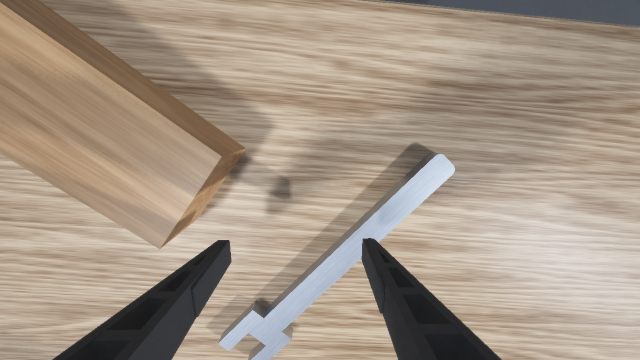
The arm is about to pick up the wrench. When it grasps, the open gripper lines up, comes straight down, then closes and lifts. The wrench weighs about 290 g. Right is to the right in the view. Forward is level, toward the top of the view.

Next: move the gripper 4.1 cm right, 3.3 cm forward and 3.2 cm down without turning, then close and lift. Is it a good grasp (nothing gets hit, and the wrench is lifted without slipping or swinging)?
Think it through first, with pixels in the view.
Open fingertips: (308, 175) and (417, 175)
Their height above the table: 0.5 cm
Way in: a finger hits the wrench at (423, 166).
Answer: No.
